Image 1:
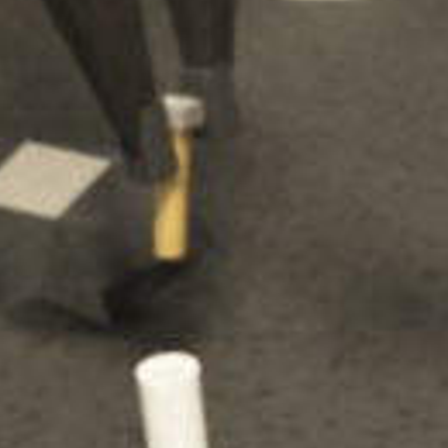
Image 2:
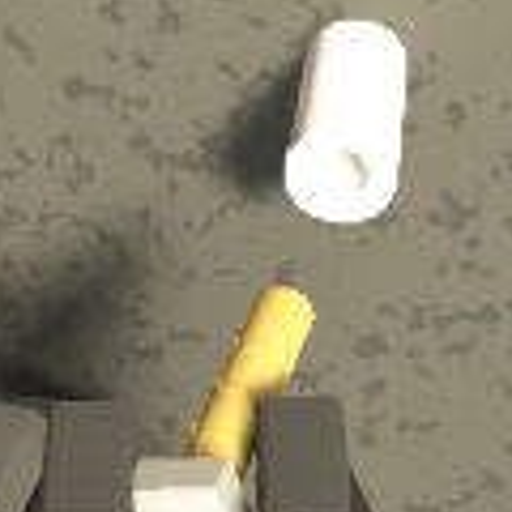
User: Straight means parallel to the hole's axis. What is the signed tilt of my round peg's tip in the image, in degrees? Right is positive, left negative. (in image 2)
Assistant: 9.6°
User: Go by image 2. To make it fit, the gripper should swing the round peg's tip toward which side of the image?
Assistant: Left
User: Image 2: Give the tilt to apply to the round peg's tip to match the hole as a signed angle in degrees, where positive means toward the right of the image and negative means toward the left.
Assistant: -9.6°
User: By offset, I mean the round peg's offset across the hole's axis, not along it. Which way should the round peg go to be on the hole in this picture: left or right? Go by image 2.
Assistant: right
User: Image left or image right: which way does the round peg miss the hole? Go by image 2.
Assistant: Image left
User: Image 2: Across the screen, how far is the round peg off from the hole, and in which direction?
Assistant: 3.4 mm to the left
